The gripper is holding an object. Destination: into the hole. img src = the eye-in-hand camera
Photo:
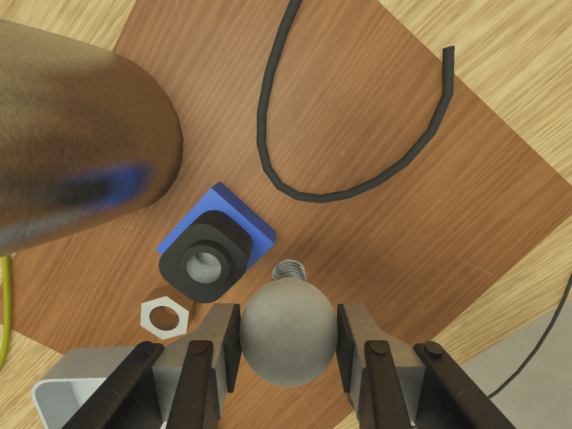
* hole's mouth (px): (203, 268)
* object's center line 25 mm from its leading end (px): (289, 305)
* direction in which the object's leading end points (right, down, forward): [0.01, -0.32, 0.95]
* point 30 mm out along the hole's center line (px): (180, 305)
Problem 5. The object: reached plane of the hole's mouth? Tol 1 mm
yes
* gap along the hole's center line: 0.3 mm
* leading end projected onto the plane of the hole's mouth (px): (289, 272)
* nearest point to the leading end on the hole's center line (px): (203, 268)
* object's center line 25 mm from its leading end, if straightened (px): (289, 304)
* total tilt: 1.4 degrees
